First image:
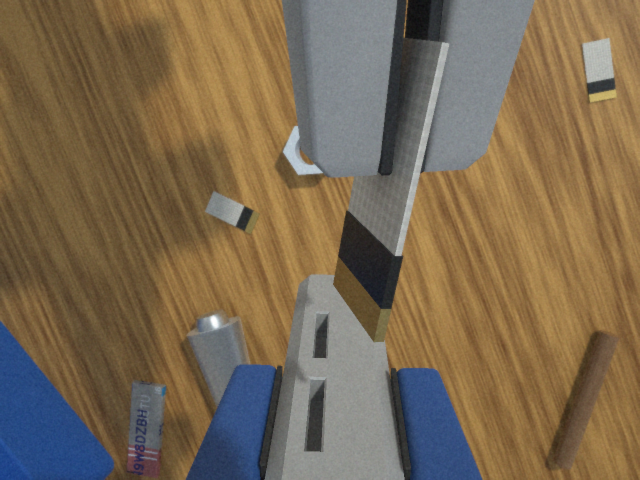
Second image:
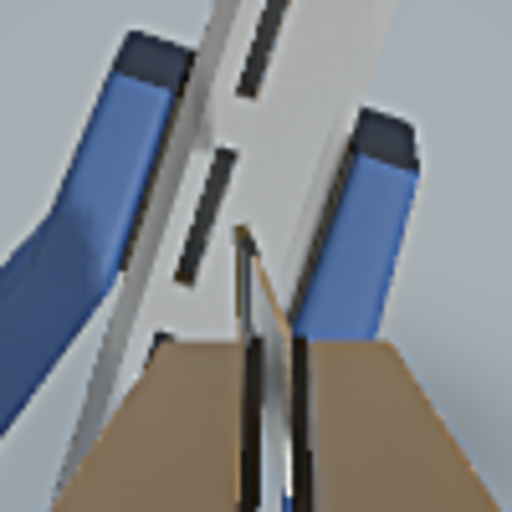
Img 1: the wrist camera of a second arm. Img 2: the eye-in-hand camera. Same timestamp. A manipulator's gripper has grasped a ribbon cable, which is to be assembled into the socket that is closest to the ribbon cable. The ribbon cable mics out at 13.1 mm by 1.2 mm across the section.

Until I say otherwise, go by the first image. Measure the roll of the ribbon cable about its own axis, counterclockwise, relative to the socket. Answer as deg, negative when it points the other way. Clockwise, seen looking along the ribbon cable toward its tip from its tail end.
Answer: 20
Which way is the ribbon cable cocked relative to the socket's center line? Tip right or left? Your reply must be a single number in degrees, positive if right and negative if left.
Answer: -8
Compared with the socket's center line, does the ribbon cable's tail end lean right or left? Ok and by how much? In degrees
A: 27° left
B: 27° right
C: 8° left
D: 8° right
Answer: D
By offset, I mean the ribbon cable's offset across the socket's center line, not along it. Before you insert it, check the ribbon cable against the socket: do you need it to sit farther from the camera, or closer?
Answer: Farther
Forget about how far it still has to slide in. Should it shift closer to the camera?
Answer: No
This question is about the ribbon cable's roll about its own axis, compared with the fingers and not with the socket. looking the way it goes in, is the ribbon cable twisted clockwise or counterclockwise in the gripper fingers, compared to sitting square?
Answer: counterclockwise
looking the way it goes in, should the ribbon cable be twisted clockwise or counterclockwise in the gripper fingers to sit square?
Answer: clockwise
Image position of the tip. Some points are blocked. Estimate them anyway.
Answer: (356, 310)
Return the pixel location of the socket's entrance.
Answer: (315, 410)
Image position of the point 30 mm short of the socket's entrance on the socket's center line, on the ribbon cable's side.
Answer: (314, 189)
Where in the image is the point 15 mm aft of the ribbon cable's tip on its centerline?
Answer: (380, 187)
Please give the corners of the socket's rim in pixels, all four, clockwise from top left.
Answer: (310, 377), (324, 378), (321, 449), (303, 449)
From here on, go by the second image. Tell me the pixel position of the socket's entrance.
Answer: (204, 216)
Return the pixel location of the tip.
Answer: (242, 295)
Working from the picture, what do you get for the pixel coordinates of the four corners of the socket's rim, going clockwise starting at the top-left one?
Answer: (217, 145), (237, 151), (192, 286), (172, 279)
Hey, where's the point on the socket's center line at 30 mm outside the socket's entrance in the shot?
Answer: (189, 300)
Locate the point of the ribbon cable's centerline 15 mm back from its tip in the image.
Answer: (264, 351)
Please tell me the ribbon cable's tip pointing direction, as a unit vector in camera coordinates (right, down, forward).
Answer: [-0.12, -0.33, 0.93]
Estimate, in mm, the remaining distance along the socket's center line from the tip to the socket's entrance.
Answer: 16 mm
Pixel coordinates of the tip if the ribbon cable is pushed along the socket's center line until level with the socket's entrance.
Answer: (246, 250)
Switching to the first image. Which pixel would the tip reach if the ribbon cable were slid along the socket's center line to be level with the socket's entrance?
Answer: (352, 421)
